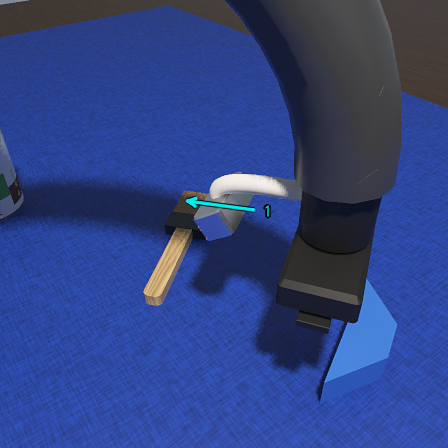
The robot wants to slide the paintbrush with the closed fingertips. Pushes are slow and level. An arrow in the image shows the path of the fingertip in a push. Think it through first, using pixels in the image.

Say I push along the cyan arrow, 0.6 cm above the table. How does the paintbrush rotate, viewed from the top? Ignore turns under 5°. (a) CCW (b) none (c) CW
Center of mass: (184, 232)
Path: (253, 209) to (187, 201)
Looking along the push, its line passes 5.7 cm right of the center of mass.
Pushing on the right turns it counterclockwise.
Answer: a
